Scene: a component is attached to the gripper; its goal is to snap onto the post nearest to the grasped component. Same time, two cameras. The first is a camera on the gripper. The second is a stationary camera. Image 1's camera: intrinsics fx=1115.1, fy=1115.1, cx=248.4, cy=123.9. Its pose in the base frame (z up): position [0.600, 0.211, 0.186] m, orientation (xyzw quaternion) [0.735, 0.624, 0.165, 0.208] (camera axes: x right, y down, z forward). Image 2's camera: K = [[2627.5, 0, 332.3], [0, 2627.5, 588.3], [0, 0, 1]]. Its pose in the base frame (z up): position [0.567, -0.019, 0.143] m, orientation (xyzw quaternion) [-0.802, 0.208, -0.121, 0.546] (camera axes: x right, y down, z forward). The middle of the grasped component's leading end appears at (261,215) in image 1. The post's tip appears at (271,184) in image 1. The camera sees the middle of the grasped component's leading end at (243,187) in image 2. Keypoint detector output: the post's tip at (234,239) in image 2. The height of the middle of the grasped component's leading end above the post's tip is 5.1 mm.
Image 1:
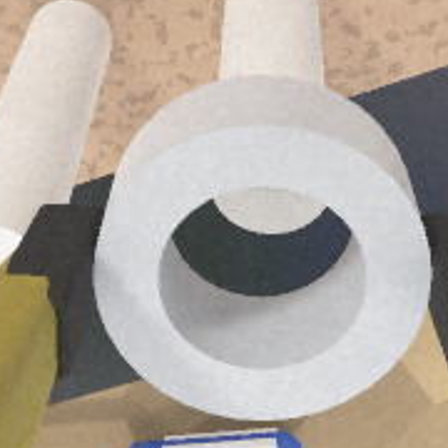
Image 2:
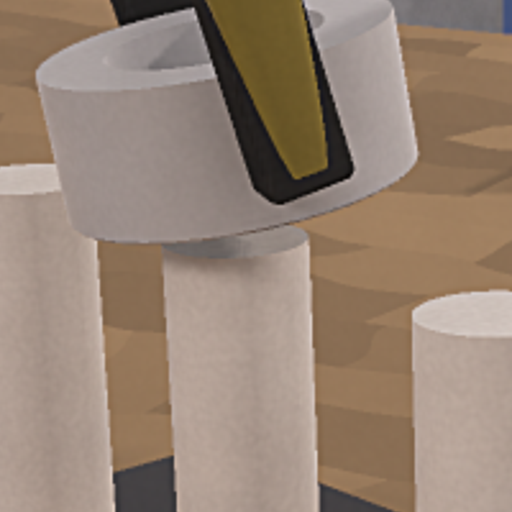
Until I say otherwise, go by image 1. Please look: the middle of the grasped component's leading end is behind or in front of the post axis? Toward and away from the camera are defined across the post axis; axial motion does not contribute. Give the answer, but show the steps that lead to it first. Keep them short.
Image 1: leading end at (261,215), post at (271,184)
Image 2: leading end at (243,187), post at (234,239)
Let g be the gap along the axis, d the offset away from image 1's camera, and s the offset to the right in image 1
s ≈ -1.1 mm
In image 1 it looks 3.5 mm out along the axis: 0.56 g + 0.83 d + 0.01 s = 3.5
In image 2 it looks 4.8 mm out along the axis: 0.97 g + 0.07 d + 0.24 s = 4.8
Solving: g = 5.2 mm, d = 0.7 mm
Final answer: behind
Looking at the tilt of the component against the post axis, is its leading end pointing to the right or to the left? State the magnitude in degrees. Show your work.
Leading end at (261,215)
10 mm back along its center line: (262,261)
If it were straight, that would be at (260,273)
The difference has a component of 1.5 px to the right
At about 9.86 px/mm, that's 1.5 / 9.86 = 0.2 mm
Its rear end leans asin(0.2 / 10) = 1° that way, so its leading end points to the left
Final answer: 1 degree left
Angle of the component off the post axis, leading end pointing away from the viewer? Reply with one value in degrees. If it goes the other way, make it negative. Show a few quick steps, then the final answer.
Leading end at (261,215)
10 mm back along its center line: (262,261)
If it were straight, that would be at (260,273)
The difference has a component of 11.5 px toward the viewer
At about 7.82 px/mm, that's 11.5 / 7.82 = 1.5 mm
Its rear end leans asin(1.5 / 10) = 9° that way, so its leading end points away from the viewer
Final answer: 9
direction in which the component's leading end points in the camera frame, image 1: [0.00, -0.38, 0.92]
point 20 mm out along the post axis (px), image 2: (224,25)
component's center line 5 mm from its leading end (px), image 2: (232,134)
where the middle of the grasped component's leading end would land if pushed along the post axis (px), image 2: (245,240)
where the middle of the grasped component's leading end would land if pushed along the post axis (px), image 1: (261,189)
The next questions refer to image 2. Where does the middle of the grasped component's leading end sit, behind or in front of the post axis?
in front
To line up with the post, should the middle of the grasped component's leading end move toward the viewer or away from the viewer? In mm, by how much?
0.9 mm away
